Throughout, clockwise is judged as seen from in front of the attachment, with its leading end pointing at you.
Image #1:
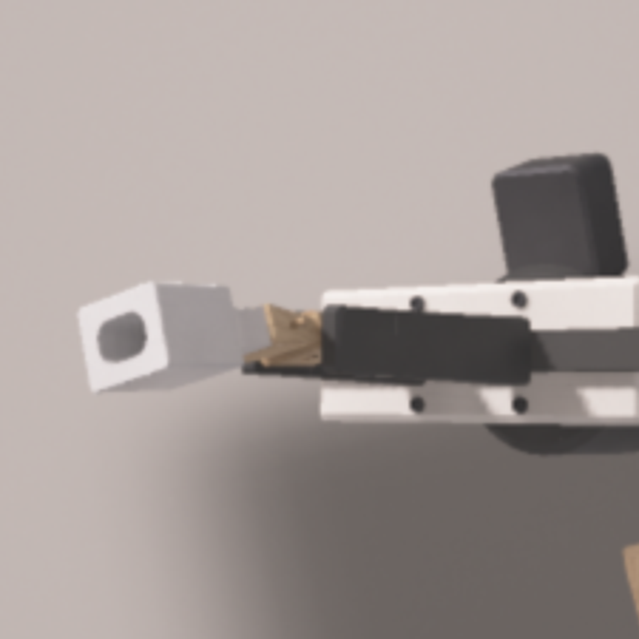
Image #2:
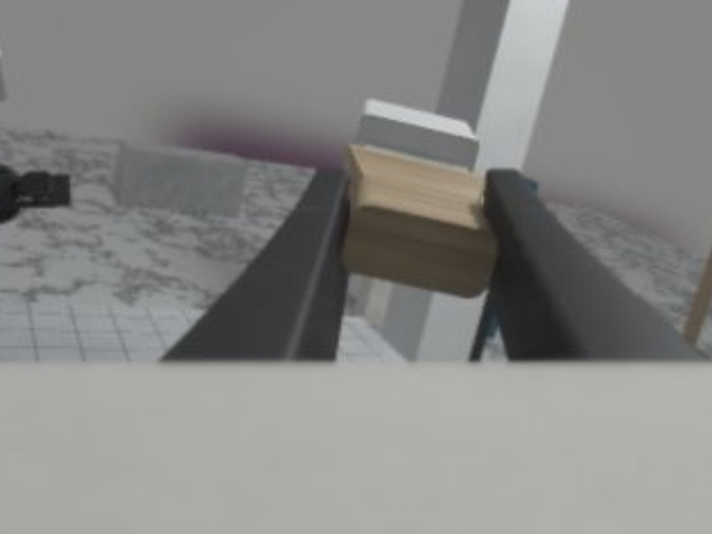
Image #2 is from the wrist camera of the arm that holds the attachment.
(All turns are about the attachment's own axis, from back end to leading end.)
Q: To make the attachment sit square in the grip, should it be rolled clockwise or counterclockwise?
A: Clockwise
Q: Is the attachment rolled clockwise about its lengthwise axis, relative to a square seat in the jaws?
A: No
